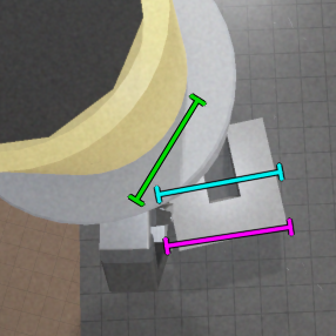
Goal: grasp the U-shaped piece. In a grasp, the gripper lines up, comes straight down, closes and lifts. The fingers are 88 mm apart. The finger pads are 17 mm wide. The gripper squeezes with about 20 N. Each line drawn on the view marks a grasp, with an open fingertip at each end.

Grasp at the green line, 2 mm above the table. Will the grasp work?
No
